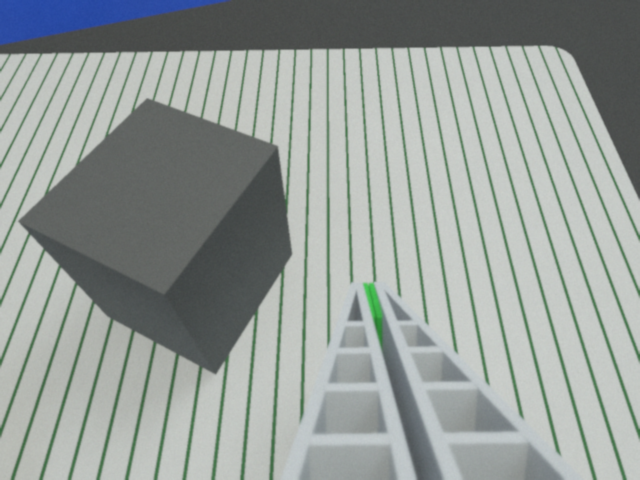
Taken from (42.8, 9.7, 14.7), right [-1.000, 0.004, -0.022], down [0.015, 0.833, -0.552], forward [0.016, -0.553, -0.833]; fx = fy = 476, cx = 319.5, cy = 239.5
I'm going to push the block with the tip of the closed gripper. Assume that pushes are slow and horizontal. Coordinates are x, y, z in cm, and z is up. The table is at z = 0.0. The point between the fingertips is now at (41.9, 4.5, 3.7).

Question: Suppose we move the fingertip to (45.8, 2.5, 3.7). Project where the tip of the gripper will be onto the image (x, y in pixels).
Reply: (221, 243)

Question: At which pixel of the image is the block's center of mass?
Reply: (182, 241)

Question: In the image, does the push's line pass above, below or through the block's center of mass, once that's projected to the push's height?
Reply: Through it

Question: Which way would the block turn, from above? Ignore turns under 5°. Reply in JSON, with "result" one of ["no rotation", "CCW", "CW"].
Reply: {"result": "no rotation"}
